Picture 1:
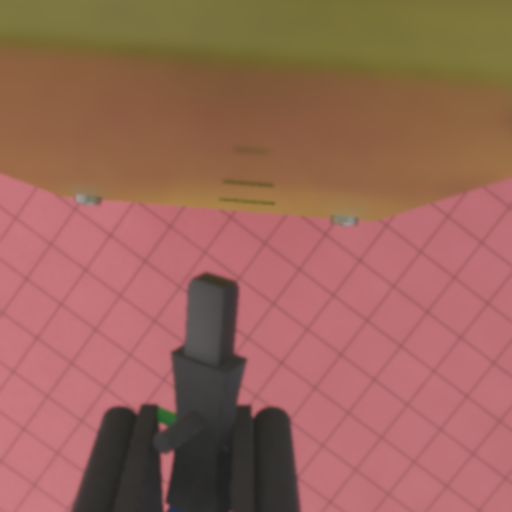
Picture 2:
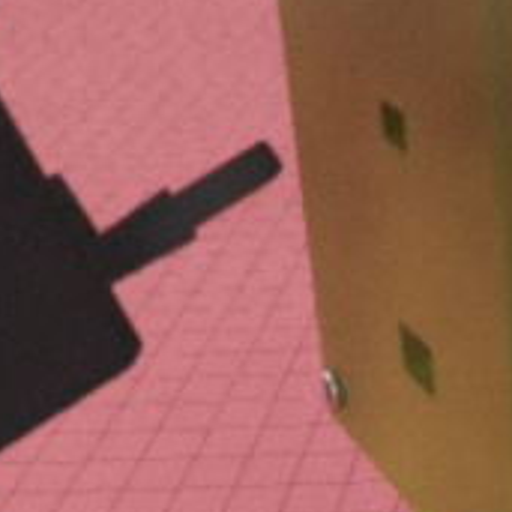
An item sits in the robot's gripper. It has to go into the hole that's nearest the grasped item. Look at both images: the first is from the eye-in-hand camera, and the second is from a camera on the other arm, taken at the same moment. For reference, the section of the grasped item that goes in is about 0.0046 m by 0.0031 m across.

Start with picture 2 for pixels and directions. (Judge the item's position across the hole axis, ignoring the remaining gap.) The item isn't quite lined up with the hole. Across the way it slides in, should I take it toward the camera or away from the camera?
toward

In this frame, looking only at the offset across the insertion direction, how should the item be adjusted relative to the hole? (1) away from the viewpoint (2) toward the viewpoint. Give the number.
2

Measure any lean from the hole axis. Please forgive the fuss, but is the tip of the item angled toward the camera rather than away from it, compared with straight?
Yes

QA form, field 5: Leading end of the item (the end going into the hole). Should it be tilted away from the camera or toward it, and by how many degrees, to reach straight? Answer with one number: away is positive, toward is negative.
7.5°

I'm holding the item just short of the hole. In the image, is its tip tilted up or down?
Up
